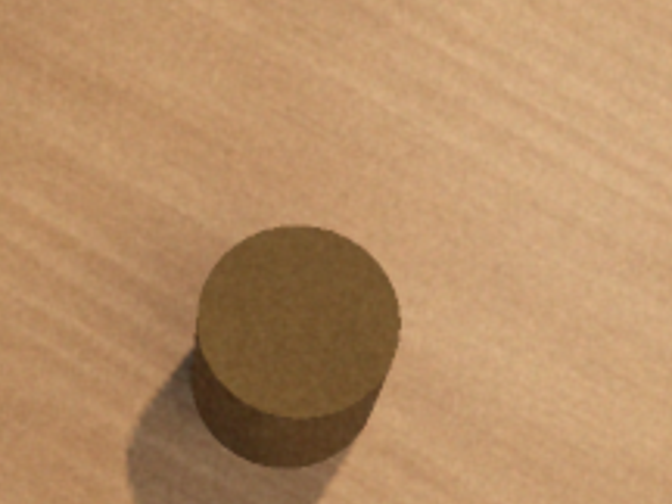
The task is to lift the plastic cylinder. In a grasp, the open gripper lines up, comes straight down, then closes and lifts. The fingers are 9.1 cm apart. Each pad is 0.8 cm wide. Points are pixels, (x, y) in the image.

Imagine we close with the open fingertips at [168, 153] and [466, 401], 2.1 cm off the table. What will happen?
It slips out as the fingers close.
